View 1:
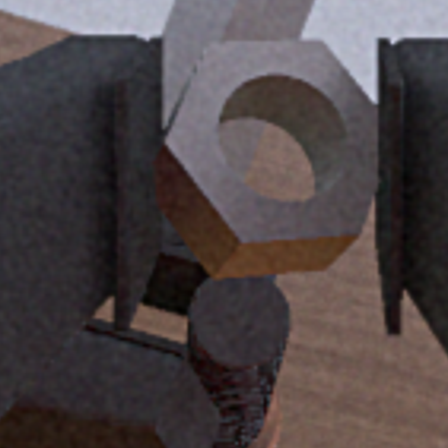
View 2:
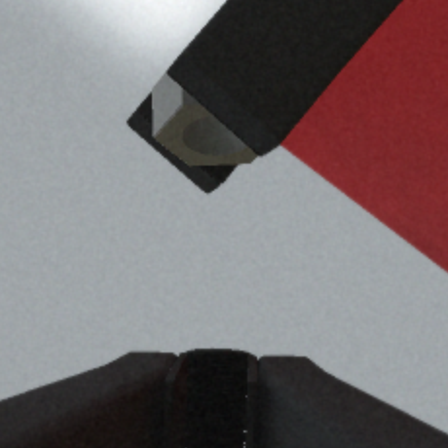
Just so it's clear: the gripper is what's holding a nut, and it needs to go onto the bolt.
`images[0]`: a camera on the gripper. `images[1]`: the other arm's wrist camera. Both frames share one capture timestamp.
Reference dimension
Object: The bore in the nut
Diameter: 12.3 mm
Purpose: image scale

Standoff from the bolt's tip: 36.7 mm
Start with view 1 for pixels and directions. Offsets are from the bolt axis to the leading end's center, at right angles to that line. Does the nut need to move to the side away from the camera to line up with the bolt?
No
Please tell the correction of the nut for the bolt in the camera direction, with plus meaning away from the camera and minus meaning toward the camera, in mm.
-1.5 mm
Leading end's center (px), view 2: (218, 136)
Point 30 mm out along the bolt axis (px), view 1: (260, 221)
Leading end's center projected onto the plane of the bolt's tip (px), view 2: (210, 351)
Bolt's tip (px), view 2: (218, 353)
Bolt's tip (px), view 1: (240, 317)
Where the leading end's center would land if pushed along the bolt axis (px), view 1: (229, 301)
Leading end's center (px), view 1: (252, 177)
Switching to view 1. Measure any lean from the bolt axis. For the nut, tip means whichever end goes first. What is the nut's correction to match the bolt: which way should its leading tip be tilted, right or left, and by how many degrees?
Right, 12 degrees
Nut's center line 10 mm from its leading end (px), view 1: (283, 137)
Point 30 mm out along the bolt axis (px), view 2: (224, 177)
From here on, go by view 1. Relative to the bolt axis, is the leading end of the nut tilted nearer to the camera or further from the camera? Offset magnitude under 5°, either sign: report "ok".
ok
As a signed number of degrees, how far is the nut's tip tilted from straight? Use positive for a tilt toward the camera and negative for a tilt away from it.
+2°
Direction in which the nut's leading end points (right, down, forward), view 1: [-0.28, 0.52, 0.80]
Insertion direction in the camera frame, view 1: [-0.08, 0.54, 0.84]
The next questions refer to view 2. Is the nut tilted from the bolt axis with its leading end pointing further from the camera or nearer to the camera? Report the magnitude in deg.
11° nearer
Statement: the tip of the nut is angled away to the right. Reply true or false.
true
